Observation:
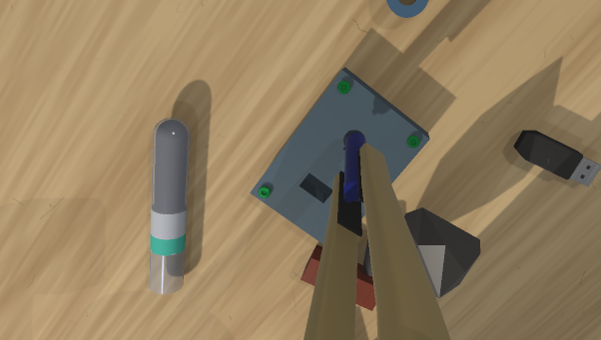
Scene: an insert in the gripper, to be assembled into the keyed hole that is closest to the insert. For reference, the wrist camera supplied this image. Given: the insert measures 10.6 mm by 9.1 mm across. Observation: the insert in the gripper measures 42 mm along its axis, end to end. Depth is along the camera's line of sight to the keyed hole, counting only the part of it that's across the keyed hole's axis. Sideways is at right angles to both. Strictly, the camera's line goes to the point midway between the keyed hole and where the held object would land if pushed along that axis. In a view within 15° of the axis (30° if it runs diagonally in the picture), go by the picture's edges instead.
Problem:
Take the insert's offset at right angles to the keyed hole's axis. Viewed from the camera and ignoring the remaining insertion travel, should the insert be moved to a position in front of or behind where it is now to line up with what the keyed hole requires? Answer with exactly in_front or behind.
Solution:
behind
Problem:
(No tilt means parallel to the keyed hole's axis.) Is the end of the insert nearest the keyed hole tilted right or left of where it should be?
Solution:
left
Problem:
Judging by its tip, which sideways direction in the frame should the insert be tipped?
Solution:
Right
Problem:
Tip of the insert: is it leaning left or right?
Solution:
Left.
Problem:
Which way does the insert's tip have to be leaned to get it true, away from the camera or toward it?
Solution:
Away
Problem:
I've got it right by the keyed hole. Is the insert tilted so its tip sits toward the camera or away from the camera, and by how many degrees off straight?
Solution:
Tip toward the camera, 8.5°
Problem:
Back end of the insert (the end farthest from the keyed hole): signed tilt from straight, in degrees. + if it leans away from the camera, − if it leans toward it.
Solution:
8.5°
